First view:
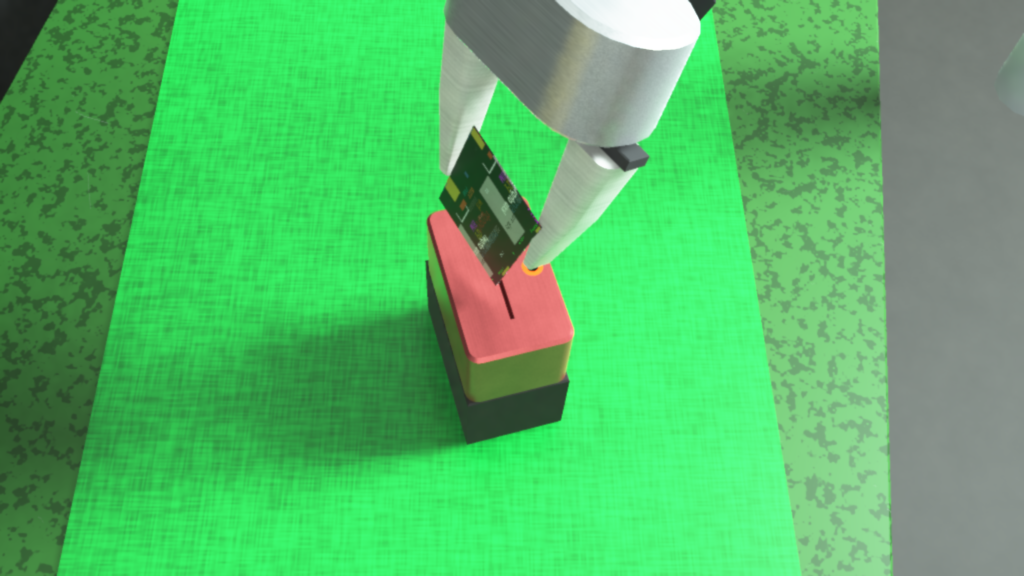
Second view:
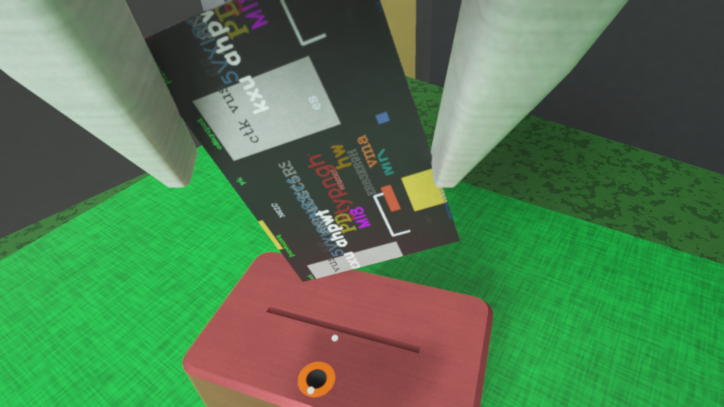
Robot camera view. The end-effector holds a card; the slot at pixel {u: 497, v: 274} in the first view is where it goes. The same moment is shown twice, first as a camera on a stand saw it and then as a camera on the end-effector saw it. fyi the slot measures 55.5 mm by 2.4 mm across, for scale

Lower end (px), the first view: (467, 241)
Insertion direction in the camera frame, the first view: [-0.04, 0.50, 0.86]
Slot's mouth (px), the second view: (339, 328)
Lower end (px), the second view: (378, 261)
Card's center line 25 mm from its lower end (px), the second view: (349, 207)
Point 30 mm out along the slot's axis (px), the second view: (329, 267)
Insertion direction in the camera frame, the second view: [0.06, 0.78, 0.62]
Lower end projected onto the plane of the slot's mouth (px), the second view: (380, 303)
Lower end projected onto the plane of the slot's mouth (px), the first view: (467, 263)
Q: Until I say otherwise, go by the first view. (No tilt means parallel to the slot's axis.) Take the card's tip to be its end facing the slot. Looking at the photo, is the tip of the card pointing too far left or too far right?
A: It's pointing too far left.
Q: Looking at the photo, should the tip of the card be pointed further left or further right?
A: It should be pointed further right.
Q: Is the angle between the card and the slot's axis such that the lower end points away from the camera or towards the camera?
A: Away
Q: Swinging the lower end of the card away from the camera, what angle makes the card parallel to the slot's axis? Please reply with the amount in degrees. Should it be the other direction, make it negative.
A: -13
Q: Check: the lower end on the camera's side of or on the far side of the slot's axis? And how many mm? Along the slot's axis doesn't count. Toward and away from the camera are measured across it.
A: 5.7 mm to the far side
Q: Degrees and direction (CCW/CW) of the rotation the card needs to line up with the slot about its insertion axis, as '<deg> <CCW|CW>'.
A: 20 CW
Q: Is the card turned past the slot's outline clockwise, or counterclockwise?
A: counterclockwise
